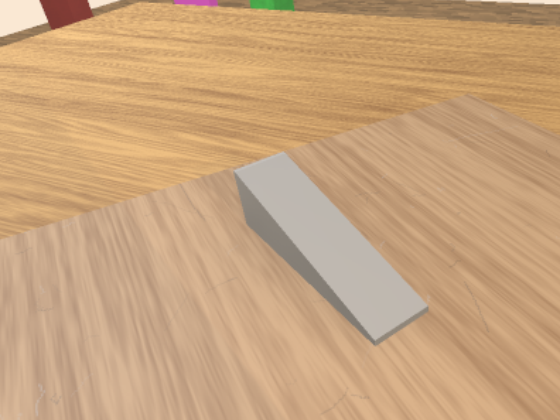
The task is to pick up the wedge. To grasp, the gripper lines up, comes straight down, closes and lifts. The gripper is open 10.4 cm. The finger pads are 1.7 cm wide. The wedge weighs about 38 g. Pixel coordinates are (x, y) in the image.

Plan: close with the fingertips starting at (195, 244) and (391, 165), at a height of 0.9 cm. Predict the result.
It's held firmly, and lifts cleanly.
